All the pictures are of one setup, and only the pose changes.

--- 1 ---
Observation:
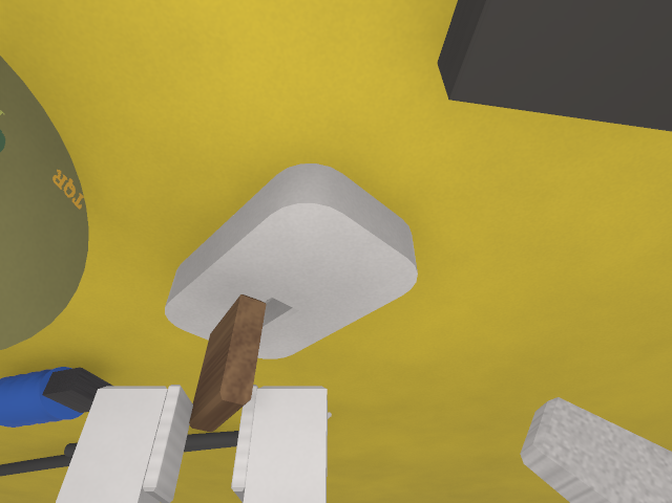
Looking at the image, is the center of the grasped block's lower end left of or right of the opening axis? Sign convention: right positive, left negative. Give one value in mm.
-5.4

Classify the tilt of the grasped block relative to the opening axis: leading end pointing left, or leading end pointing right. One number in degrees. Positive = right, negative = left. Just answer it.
1

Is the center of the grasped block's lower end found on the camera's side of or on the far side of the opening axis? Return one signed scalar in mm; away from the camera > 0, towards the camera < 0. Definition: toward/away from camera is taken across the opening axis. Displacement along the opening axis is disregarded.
-12.3
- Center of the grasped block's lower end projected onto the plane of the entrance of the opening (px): (242, 291)

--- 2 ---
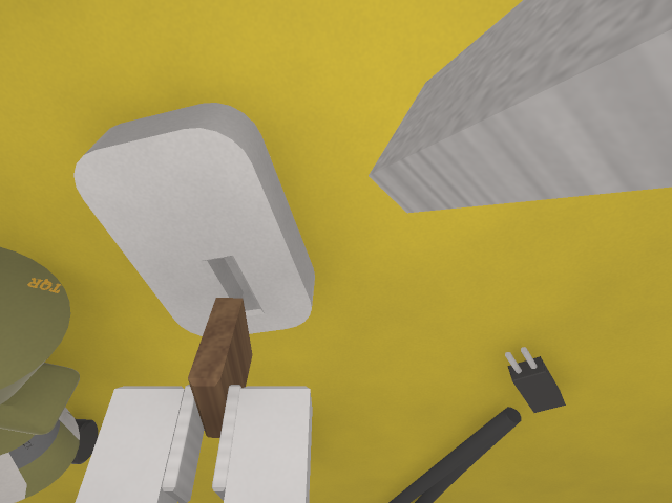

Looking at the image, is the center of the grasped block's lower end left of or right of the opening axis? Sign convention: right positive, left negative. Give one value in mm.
2.8

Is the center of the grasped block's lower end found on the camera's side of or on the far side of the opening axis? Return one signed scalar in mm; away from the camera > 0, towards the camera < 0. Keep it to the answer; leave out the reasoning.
-1.7
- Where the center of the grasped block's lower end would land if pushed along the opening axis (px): (246, 287)

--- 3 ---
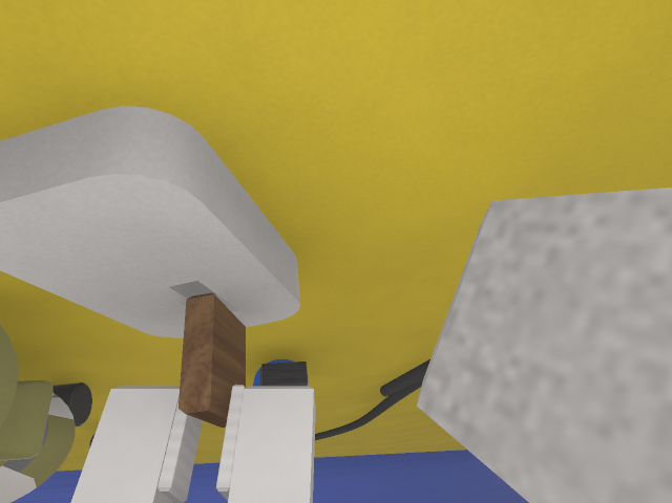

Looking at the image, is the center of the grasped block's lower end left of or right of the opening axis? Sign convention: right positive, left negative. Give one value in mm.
2.7

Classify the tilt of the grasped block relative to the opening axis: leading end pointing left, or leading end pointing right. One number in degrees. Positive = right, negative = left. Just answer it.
0

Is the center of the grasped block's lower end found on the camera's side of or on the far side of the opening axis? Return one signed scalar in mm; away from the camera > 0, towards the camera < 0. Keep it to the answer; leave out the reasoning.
2.5
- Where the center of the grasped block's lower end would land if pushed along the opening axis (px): (218, 308)

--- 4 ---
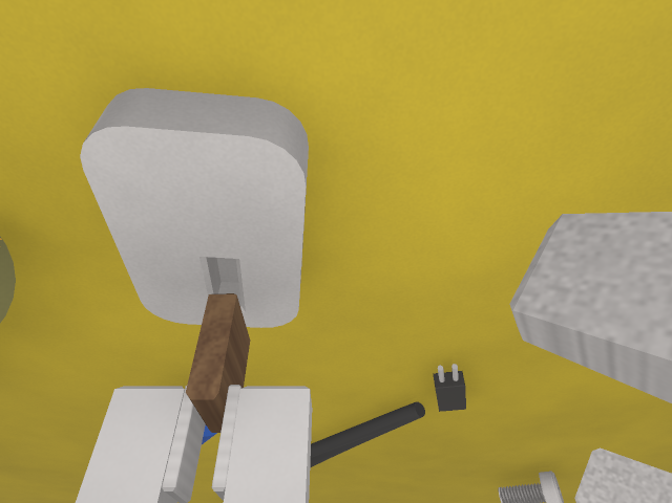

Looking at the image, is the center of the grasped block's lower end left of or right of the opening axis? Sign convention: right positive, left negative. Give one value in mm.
2.9
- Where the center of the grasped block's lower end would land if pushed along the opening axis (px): (236, 288)
